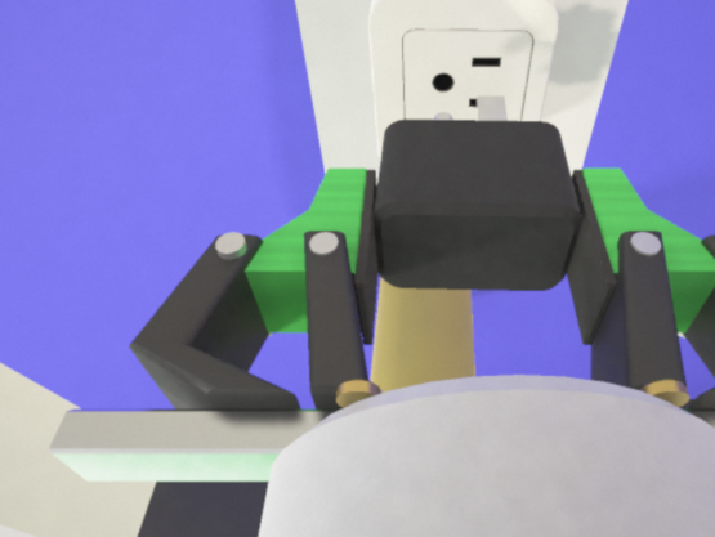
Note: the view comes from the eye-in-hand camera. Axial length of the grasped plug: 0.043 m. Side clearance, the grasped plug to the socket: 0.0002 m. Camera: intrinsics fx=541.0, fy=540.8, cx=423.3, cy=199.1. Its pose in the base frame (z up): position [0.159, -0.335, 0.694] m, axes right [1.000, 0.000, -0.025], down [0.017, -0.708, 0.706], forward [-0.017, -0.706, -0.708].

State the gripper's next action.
It's lined up and straight, so guide it straight in.
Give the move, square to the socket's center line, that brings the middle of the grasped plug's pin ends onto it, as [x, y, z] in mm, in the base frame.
[0.0, 0.0, 0.0]
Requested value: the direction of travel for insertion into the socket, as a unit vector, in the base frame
[0.00, 0.00, -1.00]
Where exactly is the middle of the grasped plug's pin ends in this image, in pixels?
(467, 118)
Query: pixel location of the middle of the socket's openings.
(465, 83)
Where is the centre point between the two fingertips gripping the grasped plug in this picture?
(471, 202)
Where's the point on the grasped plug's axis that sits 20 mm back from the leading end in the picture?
(470, 173)
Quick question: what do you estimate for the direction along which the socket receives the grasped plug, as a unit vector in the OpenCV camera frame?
[0.02, -0.71, 0.71]
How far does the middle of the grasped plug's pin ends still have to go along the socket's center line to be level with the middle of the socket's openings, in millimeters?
16 mm
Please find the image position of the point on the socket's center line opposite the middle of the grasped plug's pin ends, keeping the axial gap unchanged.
(467, 119)
